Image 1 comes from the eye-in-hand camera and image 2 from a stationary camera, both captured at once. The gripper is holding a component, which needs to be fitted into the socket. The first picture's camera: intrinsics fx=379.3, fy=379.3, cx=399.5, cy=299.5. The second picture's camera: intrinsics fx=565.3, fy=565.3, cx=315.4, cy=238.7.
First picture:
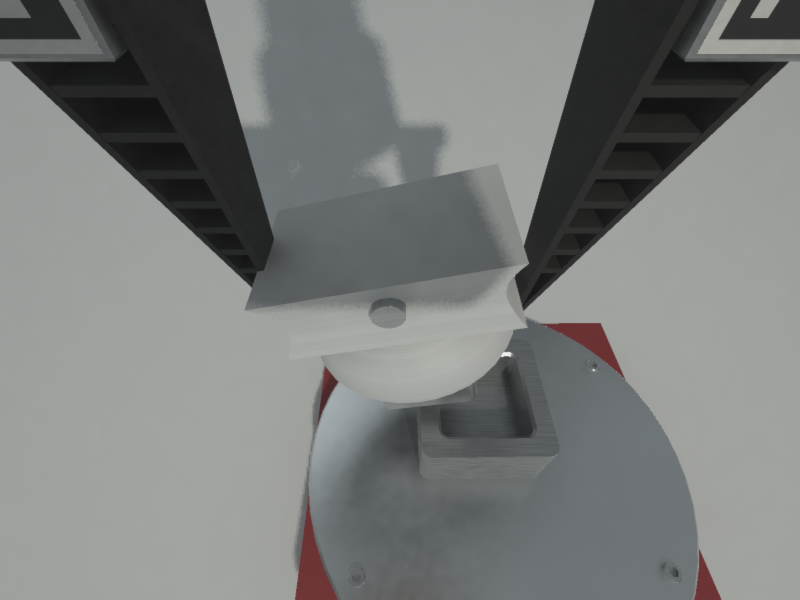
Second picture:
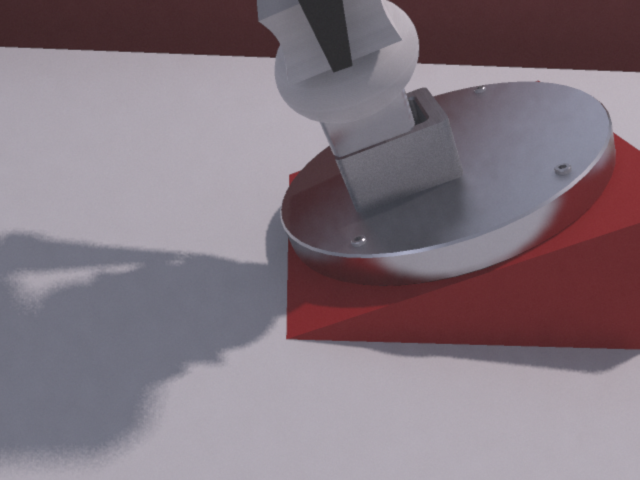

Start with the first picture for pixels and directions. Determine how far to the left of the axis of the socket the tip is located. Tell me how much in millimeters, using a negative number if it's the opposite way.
+19.8

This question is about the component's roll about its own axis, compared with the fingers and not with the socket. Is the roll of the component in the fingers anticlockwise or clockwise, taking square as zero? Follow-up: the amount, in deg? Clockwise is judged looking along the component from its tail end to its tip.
0°

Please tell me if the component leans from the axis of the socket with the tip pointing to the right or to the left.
Right

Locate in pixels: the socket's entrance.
(481, 392)

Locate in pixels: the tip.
(428, 366)

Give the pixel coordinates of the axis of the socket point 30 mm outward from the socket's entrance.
(498, 345)

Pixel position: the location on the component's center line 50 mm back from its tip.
(391, 265)

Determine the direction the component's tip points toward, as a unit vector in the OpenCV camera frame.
[0.24, 0.63, 0.74]

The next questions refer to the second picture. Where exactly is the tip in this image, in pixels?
(368, 122)

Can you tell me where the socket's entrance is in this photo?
(383, 121)

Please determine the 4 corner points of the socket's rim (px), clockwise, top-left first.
(344, 122), (413, 96), (427, 119), (351, 148)

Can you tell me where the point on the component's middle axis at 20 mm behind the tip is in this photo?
(351, 76)

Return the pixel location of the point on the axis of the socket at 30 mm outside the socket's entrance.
(358, 49)

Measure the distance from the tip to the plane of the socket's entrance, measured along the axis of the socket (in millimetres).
8.8 mm

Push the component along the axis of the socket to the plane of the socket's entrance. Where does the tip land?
(375, 143)

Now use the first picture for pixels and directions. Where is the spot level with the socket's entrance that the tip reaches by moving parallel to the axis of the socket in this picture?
(427, 378)

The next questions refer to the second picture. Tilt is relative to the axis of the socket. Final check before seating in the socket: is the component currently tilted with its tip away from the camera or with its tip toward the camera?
It is tilted with its tip 14° away from the camera.

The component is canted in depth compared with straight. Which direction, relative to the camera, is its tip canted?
Away from the camera
